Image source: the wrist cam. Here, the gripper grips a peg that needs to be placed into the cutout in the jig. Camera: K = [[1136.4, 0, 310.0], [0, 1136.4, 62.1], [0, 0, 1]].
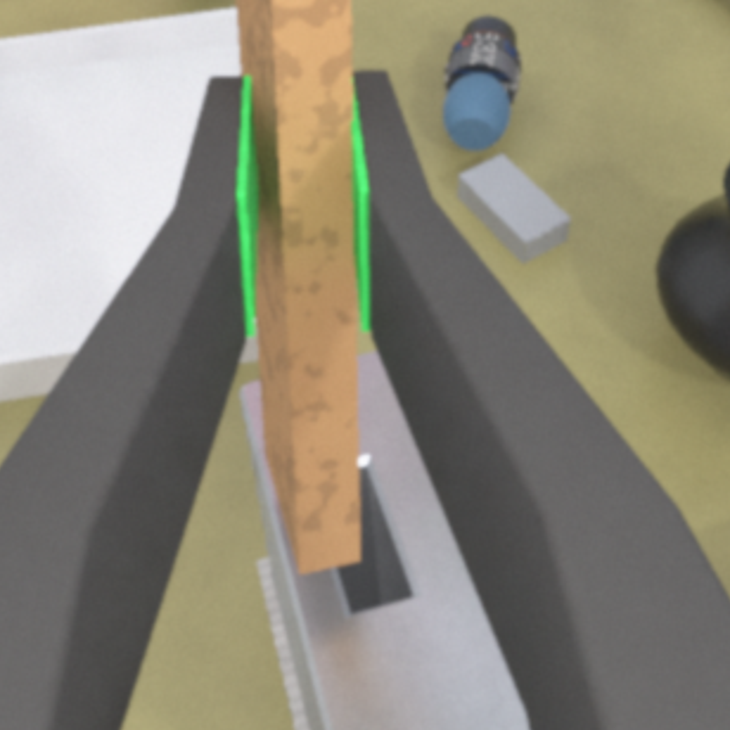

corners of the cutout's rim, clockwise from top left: [309, 475], [366, 460], [413, 591], [350, 609]
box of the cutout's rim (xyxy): [309, 460, 413, 609]

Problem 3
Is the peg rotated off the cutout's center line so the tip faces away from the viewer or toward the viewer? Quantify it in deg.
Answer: toward, 5 degrees

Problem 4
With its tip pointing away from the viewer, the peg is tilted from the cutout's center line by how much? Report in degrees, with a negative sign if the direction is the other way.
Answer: -5

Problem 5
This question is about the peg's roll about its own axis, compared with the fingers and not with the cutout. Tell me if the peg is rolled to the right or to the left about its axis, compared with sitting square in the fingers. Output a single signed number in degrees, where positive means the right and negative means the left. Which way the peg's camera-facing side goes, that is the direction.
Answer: +12

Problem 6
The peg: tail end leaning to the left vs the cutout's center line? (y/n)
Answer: no
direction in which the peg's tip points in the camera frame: [0.03, 0.91, 0.42]

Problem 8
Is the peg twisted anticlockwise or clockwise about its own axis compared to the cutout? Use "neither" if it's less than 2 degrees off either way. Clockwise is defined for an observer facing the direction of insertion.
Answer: neither
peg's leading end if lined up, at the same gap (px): [355, 501]
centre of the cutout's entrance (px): [358, 530]
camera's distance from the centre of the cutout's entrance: 18.4 cm
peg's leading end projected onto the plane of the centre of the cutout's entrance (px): [314, 532]
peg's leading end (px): [309, 504]
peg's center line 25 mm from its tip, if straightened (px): [292, 381]
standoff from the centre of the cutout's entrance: 6 mm
